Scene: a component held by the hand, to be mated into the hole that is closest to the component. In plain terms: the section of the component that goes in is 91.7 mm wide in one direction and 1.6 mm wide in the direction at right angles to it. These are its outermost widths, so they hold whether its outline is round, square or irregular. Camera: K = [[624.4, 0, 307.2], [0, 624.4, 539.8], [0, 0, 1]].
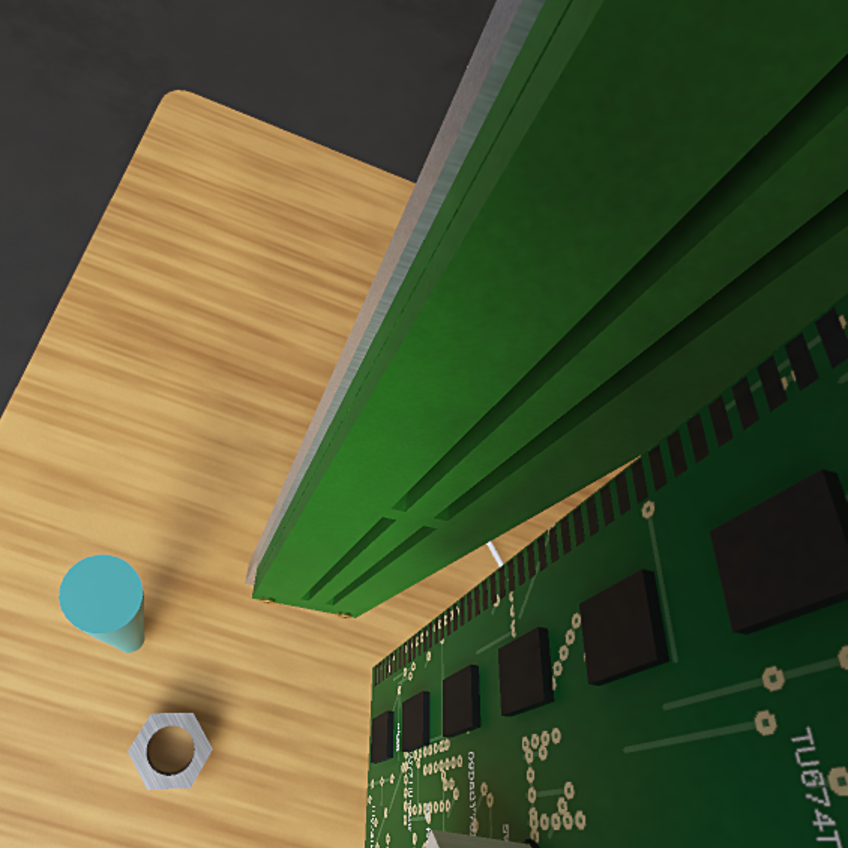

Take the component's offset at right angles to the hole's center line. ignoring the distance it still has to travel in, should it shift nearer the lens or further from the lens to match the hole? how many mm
further from the lens, 1.4 mm
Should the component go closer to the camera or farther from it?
Farther
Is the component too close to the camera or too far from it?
Too close
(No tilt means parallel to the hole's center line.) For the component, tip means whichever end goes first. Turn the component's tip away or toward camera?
toward
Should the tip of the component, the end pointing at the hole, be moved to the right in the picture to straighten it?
Yes
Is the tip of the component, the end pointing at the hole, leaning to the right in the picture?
No
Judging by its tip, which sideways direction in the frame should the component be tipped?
Right
